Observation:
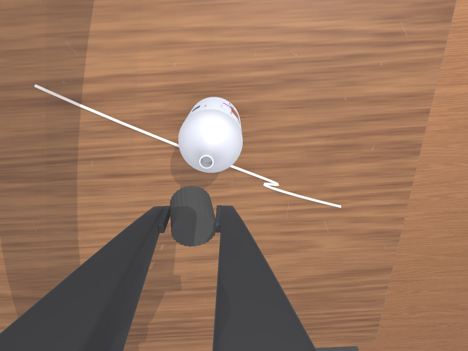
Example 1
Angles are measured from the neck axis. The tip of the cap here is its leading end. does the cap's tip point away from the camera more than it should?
no
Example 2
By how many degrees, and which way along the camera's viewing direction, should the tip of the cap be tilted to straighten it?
5° away from the camera
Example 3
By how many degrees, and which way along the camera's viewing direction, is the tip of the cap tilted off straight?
5° toward the camera
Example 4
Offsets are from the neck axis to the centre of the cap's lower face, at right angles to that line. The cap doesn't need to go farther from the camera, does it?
Yes, it does.
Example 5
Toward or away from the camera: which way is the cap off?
Toward the camera
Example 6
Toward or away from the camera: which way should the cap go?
Away from the camera
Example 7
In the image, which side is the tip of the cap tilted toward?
Left
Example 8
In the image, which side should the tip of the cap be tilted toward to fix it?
Right
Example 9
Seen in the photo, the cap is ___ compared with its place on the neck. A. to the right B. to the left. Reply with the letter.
B
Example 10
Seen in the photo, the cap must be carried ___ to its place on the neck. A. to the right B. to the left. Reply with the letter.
A
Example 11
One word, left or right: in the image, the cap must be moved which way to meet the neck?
right
